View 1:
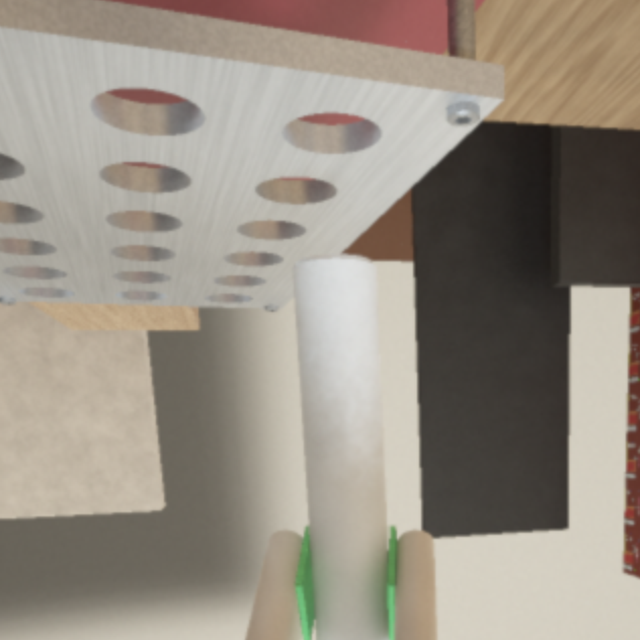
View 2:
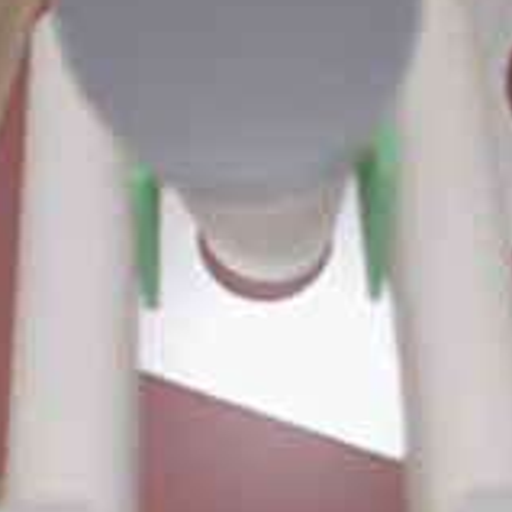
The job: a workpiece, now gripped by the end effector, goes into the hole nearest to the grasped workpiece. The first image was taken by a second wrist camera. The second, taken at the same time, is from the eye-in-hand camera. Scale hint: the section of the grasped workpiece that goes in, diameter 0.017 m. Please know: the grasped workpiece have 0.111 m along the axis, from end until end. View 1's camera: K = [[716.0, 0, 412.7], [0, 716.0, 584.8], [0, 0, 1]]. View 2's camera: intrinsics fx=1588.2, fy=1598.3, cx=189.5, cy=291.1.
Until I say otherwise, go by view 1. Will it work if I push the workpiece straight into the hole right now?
Not yet. Move the workpiece 0.09 cm to the right. Then push it straight in.
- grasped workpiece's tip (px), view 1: [334, 263]
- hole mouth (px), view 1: [332, 134]
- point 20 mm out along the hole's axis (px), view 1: [338, 244]
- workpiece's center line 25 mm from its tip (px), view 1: [341, 391]
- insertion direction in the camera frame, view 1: [-0.03, -0.98, -0.20]
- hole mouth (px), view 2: [265, 235]
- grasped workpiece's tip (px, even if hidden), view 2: [269, 212]
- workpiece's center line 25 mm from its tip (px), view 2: [266, 188]
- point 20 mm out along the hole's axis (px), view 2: [262, 221]
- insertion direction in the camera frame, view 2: [0.07, 0.06, 1.00]
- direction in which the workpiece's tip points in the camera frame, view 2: [0.07, 0.06, 1.00]
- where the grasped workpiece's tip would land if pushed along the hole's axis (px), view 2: [272, 230]
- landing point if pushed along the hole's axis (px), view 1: [327, 136]
